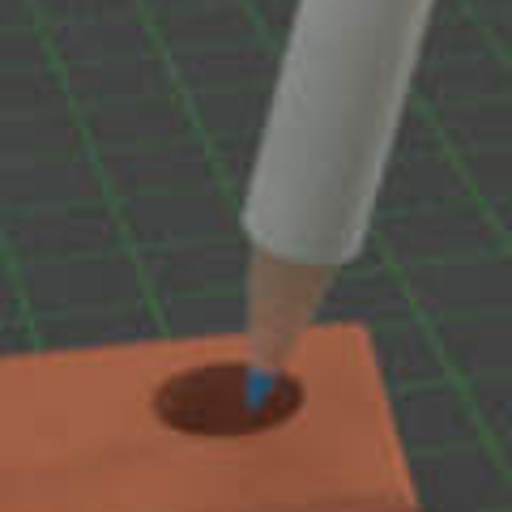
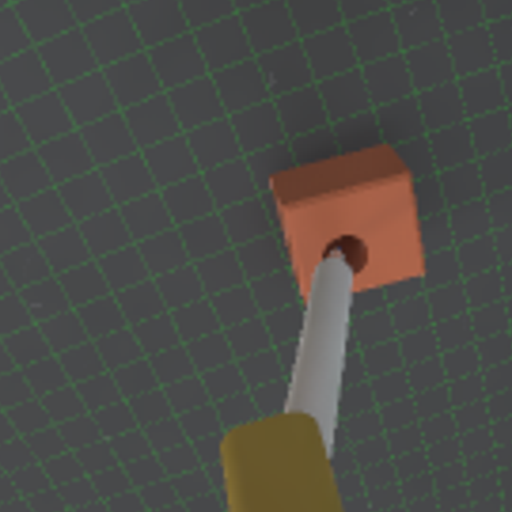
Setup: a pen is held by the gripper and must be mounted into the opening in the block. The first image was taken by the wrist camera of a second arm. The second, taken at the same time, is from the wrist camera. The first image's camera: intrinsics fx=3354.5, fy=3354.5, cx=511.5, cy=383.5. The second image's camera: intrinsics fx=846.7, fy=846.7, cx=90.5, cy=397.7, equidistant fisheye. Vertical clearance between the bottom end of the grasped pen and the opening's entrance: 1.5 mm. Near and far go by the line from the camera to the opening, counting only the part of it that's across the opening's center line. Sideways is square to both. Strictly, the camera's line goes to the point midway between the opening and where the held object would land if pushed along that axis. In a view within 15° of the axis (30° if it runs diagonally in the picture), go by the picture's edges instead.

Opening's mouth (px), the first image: (227, 398)
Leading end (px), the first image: (253, 406)
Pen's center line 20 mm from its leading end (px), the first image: (305, 217)
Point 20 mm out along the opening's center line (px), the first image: (213, 193)
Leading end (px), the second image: (337, 247)
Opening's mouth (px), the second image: (345, 257)
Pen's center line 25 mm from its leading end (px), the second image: (331, 286)
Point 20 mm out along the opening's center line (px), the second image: (363, 294)
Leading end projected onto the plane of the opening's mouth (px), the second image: (336, 245)
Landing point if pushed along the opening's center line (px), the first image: (254, 421)
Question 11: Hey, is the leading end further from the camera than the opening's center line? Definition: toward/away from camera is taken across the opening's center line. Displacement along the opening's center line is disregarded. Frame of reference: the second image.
No
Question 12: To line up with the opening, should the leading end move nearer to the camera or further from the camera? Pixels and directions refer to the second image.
Further
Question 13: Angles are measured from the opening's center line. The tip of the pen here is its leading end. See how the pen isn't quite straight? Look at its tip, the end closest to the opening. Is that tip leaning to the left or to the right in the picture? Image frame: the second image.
Right
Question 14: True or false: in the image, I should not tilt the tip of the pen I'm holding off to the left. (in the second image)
False
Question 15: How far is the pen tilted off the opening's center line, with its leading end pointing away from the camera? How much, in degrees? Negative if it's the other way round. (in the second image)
12
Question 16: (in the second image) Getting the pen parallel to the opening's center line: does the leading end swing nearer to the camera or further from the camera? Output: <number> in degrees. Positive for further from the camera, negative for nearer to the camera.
-12
